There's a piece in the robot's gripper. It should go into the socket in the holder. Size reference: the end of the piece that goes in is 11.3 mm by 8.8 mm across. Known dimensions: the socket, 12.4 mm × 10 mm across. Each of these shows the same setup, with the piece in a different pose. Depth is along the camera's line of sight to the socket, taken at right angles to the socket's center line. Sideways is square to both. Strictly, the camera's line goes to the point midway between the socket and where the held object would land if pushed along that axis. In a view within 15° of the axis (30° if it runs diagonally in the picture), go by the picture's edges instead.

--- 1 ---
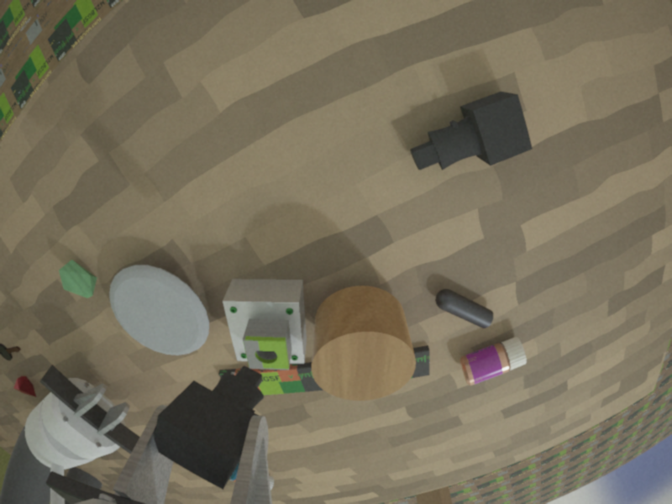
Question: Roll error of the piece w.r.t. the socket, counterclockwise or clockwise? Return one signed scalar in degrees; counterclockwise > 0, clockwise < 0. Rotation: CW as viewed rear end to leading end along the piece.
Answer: -22

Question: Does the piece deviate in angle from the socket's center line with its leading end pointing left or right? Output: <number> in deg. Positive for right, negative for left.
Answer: 14

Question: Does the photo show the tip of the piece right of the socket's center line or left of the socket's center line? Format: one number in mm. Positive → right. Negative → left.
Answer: -5.0

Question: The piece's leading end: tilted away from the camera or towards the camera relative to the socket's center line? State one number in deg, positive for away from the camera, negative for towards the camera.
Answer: 16

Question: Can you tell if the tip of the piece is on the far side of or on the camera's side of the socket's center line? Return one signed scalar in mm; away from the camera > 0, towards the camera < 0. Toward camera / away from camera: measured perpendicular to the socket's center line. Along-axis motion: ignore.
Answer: -14.3
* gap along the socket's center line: 27.3 mm

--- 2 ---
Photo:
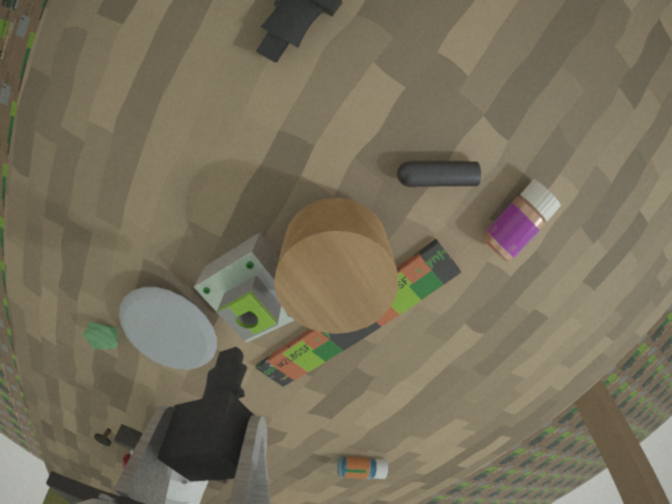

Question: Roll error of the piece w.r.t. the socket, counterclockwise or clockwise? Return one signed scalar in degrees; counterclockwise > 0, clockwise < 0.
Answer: -7

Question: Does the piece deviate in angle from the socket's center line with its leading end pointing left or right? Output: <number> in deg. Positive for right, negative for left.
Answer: -1

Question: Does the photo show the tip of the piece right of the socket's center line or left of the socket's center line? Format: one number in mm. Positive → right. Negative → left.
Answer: -2.1

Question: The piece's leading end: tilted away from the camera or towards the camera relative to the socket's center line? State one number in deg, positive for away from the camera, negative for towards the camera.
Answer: 1

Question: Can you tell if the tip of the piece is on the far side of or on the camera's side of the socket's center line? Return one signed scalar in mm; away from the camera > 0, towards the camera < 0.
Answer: -2.0
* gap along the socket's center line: 27.0 mm

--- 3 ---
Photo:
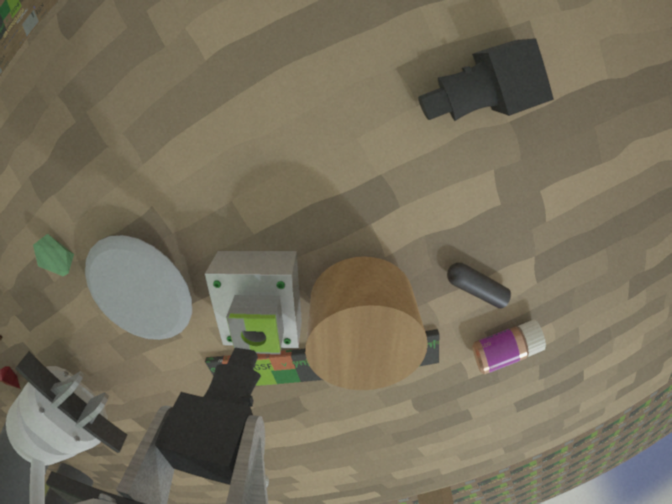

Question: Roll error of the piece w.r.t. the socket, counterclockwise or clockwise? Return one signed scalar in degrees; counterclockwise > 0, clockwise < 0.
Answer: 0

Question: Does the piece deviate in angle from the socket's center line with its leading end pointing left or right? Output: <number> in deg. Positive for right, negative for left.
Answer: 7

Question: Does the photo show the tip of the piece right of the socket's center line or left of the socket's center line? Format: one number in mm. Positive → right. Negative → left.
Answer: -1.3

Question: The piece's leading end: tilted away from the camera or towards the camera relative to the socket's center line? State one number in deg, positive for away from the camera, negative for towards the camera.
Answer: -3

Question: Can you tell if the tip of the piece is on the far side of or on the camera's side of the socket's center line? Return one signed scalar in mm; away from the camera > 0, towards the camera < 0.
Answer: -1.0
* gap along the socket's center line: 12.2 mm

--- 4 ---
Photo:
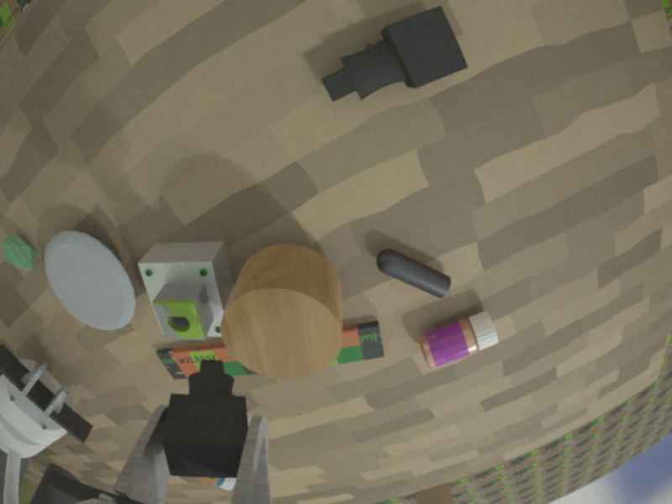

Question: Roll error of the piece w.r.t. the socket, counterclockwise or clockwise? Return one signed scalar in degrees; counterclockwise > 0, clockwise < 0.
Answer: -11

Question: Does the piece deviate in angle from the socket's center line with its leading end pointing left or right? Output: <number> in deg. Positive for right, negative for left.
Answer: -7

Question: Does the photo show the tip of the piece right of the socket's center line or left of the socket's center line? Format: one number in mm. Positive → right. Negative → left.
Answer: 22.9

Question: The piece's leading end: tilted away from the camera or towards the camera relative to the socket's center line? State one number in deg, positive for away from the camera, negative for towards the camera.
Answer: 17
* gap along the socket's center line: 15.6 mm

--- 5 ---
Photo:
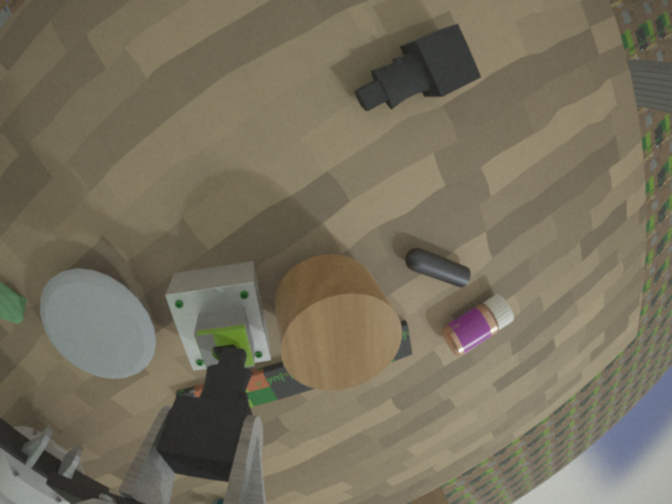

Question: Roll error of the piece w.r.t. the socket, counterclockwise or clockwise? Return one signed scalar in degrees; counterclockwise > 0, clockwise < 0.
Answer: -3

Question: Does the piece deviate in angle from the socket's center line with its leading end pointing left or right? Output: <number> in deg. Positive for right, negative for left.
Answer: 11

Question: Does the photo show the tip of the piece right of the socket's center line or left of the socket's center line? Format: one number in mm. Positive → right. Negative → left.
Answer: 4.5

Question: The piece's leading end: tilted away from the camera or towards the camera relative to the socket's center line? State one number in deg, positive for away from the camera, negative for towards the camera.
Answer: -8

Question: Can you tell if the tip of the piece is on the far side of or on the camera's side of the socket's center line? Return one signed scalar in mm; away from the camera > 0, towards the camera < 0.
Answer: -1.2
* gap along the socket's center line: 1.4 mm

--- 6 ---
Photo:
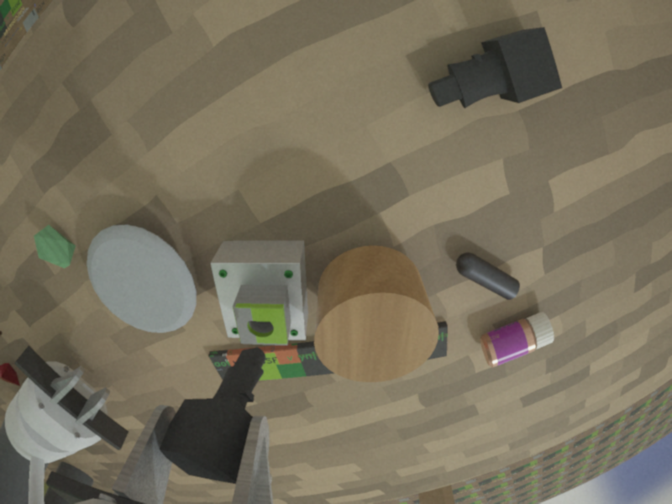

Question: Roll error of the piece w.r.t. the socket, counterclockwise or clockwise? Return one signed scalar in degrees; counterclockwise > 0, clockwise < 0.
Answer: 27

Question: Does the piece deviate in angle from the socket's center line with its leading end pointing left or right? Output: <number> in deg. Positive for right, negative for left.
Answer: 11

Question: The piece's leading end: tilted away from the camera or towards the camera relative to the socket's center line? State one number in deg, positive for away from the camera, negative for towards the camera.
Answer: -6

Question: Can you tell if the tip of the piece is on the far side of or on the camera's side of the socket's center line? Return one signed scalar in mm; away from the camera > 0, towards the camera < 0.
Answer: 3.9
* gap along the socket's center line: 12.9 mm

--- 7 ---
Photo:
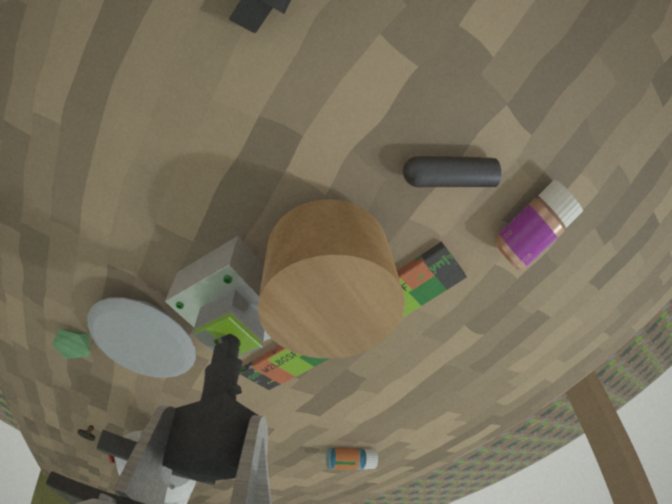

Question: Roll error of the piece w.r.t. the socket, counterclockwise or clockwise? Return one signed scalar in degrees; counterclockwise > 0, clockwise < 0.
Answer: 0

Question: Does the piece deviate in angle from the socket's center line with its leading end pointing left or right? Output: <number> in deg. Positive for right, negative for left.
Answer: 0

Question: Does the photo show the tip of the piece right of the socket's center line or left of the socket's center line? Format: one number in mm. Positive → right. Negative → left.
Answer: 0.4

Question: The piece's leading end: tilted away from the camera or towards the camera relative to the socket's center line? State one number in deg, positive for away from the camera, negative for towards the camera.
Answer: 0
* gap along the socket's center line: 2.7 mm
